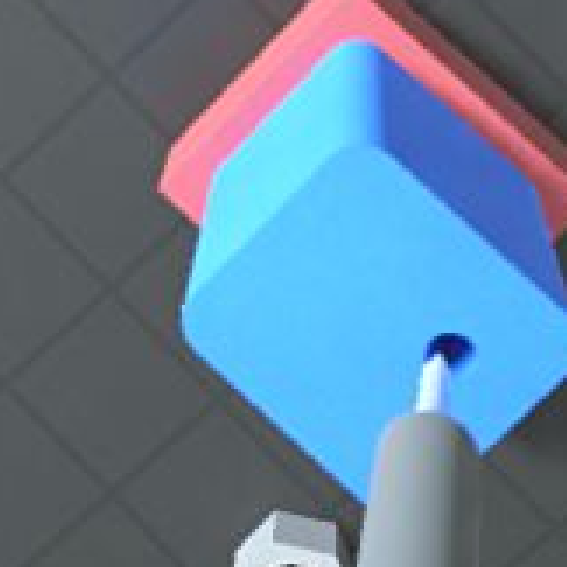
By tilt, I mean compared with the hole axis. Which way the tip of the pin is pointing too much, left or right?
It points too much to the right.
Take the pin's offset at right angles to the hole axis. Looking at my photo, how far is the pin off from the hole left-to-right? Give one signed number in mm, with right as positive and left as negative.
-1 mm
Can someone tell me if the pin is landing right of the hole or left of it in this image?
It's landing left of it.
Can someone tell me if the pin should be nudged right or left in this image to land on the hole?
It should be nudged right.
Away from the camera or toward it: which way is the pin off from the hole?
toward
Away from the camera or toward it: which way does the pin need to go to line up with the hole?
away
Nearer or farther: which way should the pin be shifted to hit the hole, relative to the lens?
Farther
